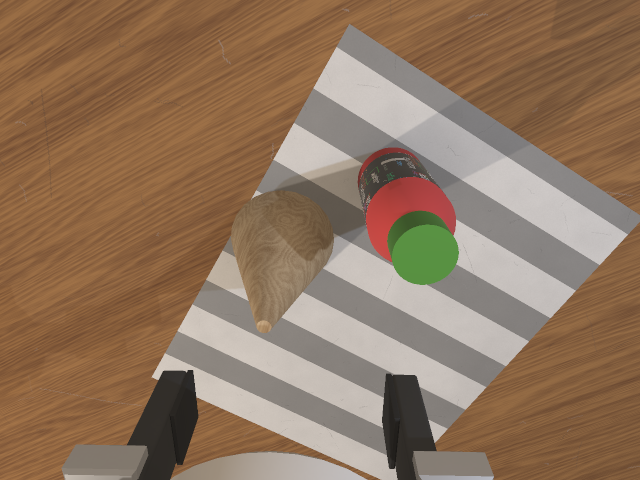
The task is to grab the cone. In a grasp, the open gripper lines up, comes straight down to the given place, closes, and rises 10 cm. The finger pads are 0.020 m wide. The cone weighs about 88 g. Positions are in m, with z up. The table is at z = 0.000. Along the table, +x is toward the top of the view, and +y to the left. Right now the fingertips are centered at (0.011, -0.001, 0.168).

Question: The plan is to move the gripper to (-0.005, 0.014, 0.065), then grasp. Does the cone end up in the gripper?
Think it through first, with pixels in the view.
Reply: Open fingertips: (218, 287) and (332, 289)
Their height above the table: 0.065 m
Way in: clear.
The fingers overlap it by 0.039 m from their tips.
Width at the pads: 0.029 m
Once gripped, the pads press on it about 15° from head-on.
Weight: about 88 g
Center of mass: (278, 258), 0.001 m horizontally from the middle of where it's gripped
The pads can hold that.
Answer: Yes

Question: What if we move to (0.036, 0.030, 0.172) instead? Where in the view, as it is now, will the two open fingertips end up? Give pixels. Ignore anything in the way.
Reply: (83, 339) and (288, 342)

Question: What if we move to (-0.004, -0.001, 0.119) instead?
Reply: (227, 344) and (369, 346)

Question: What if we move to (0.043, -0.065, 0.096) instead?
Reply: (370, 227) and (510, 230)

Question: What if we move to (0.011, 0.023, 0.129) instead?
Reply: (160, 327) and (312, 330)

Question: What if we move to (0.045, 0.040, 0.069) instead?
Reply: (156, 202) and (281, 204)

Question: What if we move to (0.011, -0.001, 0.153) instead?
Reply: (206, 365) and (379, 368)

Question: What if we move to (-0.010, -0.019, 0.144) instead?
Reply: (262, 393) and (419, 395)

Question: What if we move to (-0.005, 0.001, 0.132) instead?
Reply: (215, 365) and (365, 367)
